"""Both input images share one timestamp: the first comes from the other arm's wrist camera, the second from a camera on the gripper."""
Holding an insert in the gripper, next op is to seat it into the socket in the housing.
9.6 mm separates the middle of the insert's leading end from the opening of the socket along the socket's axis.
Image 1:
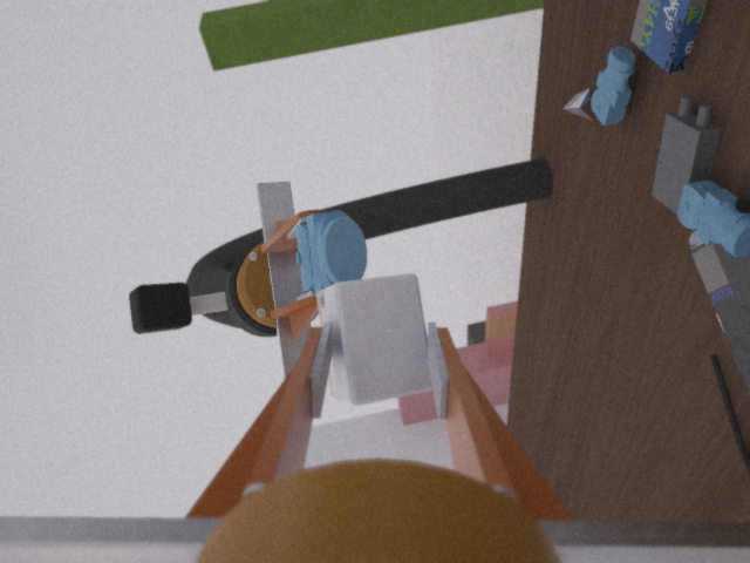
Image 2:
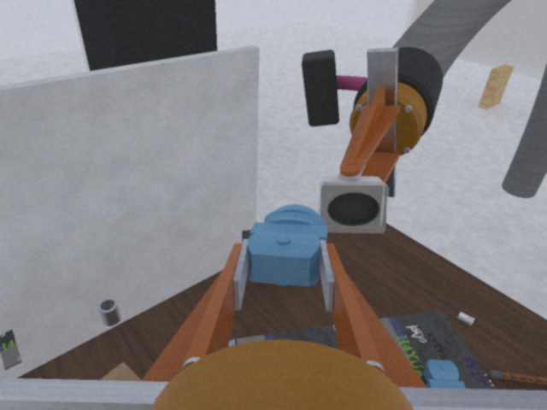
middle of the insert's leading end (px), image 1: [346, 251]
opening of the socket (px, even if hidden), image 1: [362, 339]
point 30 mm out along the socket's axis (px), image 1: [338, 341]
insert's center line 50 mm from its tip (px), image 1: [317, 256]
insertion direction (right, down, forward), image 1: [0.34, -0.12, -0.93]
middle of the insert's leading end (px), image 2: [296, 218]
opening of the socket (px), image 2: [353, 209]
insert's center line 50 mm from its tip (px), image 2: [283, 259]
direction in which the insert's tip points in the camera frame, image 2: [0.16, -0.32, 0.94]
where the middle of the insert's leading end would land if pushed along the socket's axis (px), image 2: [295, 212]
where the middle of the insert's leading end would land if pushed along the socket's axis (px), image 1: [354, 247]

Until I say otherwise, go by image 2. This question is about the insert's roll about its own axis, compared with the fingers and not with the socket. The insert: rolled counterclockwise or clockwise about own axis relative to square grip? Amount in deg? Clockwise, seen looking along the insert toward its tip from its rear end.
0 deg

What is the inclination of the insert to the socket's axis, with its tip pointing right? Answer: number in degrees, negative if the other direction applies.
8

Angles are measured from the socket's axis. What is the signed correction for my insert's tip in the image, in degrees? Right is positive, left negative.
-8°

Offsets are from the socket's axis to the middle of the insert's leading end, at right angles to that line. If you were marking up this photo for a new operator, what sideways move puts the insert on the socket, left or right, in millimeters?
Right, 31.3 mm

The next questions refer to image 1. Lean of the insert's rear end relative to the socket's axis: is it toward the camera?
no

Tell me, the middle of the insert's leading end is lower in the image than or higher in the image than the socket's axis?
higher

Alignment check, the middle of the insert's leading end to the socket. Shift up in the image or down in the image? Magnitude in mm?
down, 31.3 mm
